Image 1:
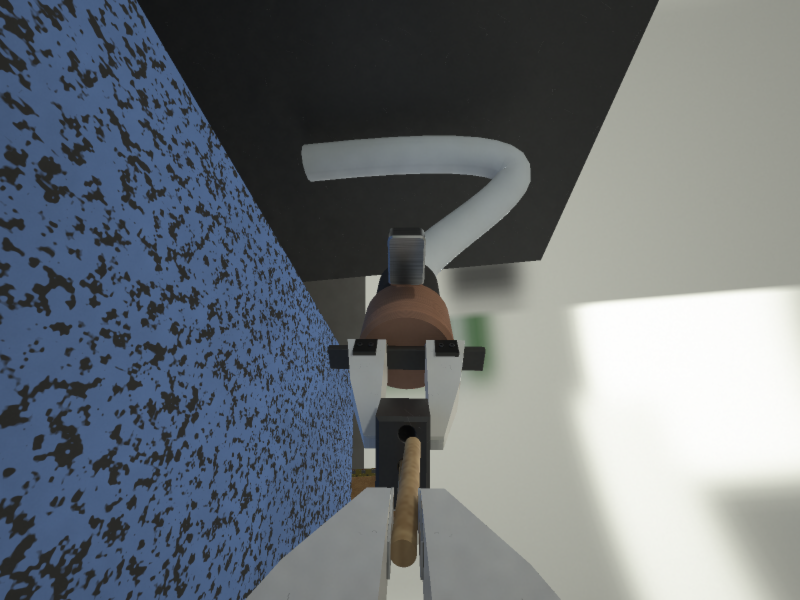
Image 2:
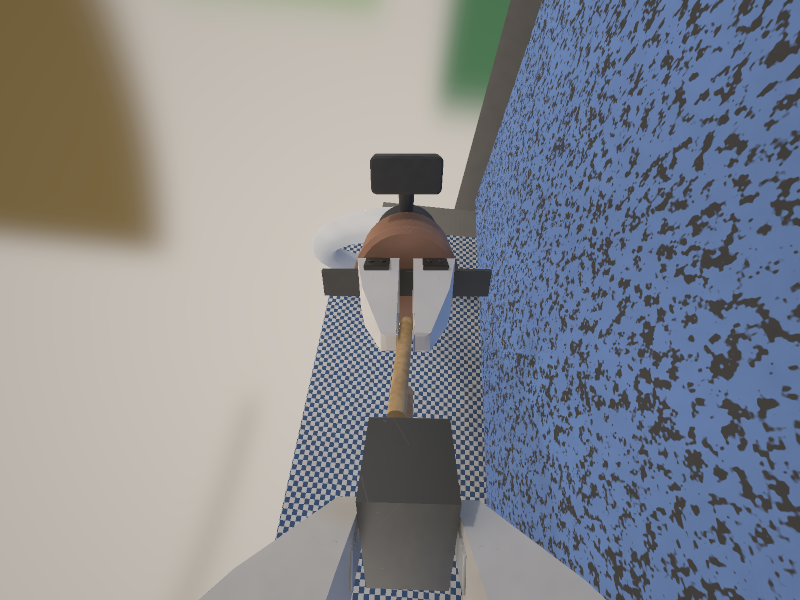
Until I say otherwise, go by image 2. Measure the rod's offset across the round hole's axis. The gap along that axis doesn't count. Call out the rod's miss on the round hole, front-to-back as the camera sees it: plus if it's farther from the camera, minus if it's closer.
+1.8 mm

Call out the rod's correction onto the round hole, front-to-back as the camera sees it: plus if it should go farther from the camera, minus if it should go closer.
-1.8 mm

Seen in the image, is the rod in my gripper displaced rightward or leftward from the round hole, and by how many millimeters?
Leftward, 3.0 mm

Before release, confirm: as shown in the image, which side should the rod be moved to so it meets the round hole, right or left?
Right

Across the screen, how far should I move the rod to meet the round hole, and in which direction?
3.0 mm to the right

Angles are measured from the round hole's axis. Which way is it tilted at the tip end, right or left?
left

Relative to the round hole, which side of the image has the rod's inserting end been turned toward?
Left

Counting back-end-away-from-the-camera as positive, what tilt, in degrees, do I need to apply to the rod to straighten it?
2 degrees

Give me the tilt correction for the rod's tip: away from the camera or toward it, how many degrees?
Toward the camera, 2°
